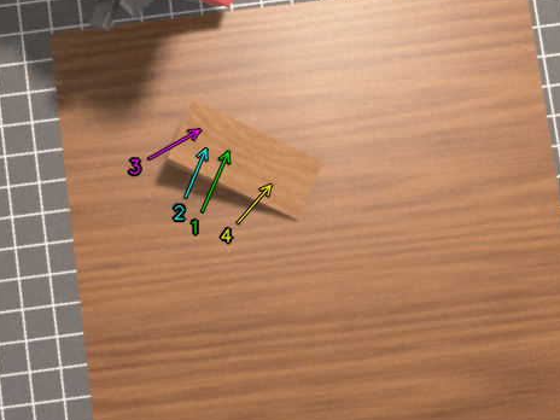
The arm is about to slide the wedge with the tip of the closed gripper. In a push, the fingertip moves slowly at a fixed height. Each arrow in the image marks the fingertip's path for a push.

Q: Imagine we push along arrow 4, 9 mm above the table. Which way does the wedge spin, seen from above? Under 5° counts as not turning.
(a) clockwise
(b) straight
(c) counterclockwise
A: c
